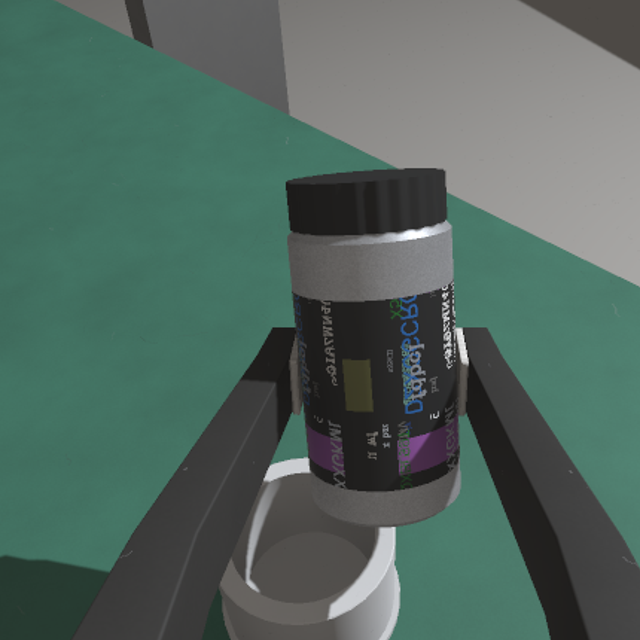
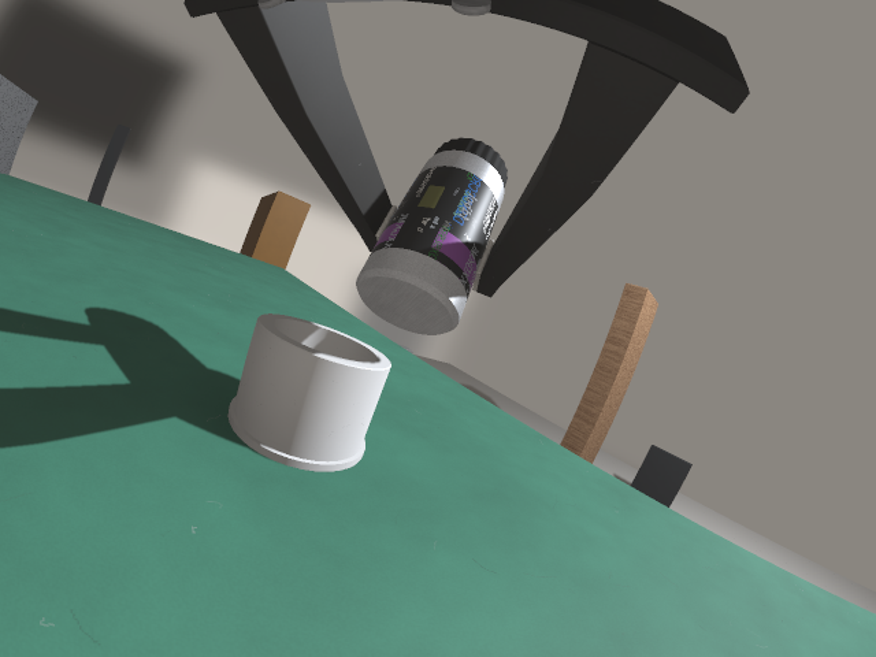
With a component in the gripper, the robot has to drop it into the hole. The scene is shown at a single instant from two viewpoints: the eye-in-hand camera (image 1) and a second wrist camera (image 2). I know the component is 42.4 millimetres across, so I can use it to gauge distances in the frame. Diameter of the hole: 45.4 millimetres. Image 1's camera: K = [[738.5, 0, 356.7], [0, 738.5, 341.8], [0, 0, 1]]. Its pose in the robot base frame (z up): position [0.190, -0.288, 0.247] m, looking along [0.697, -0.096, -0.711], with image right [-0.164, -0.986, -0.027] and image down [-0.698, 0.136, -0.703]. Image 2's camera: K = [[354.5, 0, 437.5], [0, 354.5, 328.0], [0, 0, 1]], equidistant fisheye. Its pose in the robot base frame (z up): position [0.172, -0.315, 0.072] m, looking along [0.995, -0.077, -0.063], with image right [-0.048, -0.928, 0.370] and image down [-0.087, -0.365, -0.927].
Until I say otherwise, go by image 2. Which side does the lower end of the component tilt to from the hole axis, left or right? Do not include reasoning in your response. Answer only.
Left
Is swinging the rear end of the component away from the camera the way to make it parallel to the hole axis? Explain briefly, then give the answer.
If it were straight, the component would be seen about 87° from end-on
It's seen about 116° from end-on
Its rear end leans 116 - 87 = 29° away from the camera, so its lower end points towards the camera
Final answer: No
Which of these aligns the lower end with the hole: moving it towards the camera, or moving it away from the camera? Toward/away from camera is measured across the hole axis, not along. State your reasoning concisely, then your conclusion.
Image 2: lower end at [404, 308], hole at [325, 339]
Image 1: lower end at [386, 492], hole at [302, 533]
Let g be the gap along the axis, d the offset away from image 2's camera, and s the offset to the right in image 2
s ≈ 24.8 mm
In image 2 it looks 20.8 mm out along the axis: 0.98 g + 0.2 d - 0.02 s = 20.8
In image 1 it looks 7.1 mm out along the axis: 0.51 g + 0.86 d + 0.09 s = 7.1
Solving: g = 23.4 mm, d = -8.2 mm
Final answer: Away
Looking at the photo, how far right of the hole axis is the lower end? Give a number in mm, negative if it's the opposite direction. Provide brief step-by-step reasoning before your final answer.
Lower end at [404, 308], hole at [325, 339]
Gap along the axis ≈ 23.3 mm
Pushed straight in, it lands at [382, 364]
Its miss has a component of 62.5 px right
Scale that way ≈ 2.52 px/mm
Offset = 62.5 / 2.52 = 24.8 mm
Final answer: 24.8
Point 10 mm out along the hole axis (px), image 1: [299, 516]
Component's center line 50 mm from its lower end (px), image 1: [375, 324]
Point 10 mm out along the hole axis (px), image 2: [333, 316]
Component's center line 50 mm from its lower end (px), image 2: [446, 218]
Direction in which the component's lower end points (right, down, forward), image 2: [-0.33, 0.84, -0.43]
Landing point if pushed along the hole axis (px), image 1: [386, 534]
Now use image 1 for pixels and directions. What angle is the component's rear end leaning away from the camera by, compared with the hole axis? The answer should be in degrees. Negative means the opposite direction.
29
